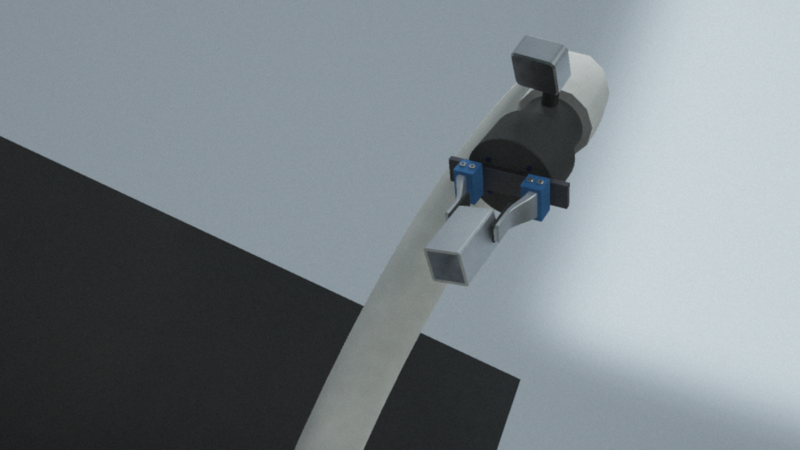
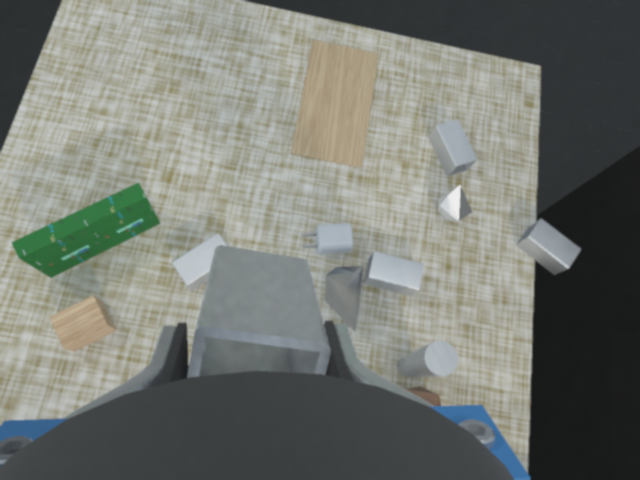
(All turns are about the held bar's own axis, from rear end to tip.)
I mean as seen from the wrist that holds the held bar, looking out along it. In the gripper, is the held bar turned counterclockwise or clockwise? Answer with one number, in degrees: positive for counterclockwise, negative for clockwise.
-10
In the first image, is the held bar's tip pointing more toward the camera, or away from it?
Toward
